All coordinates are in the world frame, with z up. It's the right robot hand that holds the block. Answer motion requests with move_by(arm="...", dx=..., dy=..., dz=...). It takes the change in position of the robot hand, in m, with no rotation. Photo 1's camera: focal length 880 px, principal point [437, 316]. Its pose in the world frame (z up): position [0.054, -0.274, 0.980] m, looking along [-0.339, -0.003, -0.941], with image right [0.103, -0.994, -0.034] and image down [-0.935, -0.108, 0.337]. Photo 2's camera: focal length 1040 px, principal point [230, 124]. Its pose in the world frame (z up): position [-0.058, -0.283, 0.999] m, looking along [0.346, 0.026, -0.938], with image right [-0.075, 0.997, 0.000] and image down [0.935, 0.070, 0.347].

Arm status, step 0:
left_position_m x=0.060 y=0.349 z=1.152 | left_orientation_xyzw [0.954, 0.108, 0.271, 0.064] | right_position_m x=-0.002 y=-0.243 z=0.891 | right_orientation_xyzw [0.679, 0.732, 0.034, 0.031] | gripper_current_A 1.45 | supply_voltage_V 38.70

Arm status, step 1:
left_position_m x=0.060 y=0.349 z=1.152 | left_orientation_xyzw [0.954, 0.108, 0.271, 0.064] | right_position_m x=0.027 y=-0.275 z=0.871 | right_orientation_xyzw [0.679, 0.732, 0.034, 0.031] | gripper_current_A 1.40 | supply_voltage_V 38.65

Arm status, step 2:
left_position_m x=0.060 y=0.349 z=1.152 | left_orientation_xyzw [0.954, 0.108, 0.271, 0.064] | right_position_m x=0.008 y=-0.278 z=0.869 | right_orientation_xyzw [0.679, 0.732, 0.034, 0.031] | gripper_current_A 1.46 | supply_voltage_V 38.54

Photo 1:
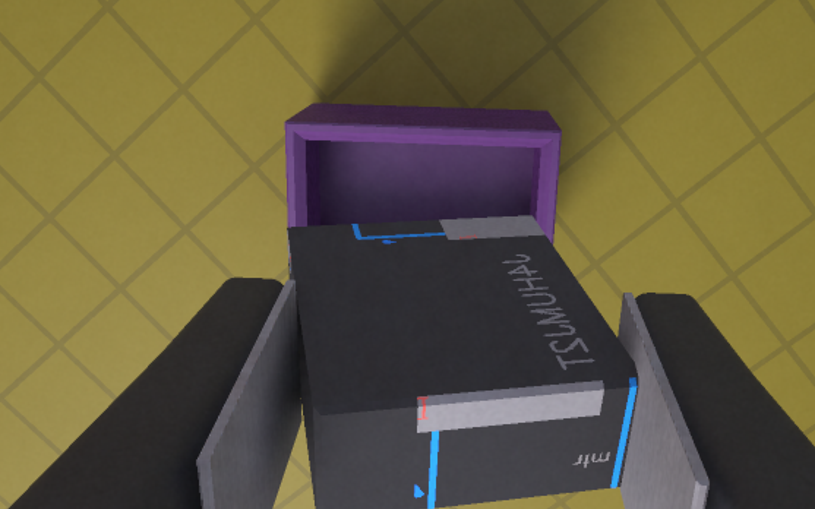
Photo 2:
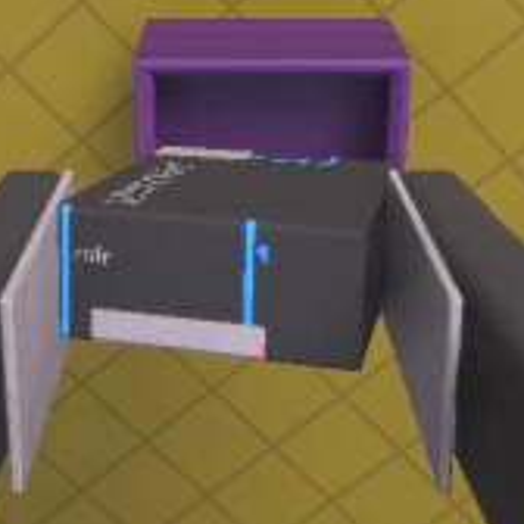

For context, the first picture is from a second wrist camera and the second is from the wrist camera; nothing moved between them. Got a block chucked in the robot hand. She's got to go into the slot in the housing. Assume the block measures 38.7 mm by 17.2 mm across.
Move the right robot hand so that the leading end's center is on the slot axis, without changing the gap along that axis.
move_by(arm="right", dx=0.002, dy=0.000, dz=0.000)
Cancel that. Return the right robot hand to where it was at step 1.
move_by(arm="right", dx=0.019, dy=0.003, dz=0.002)
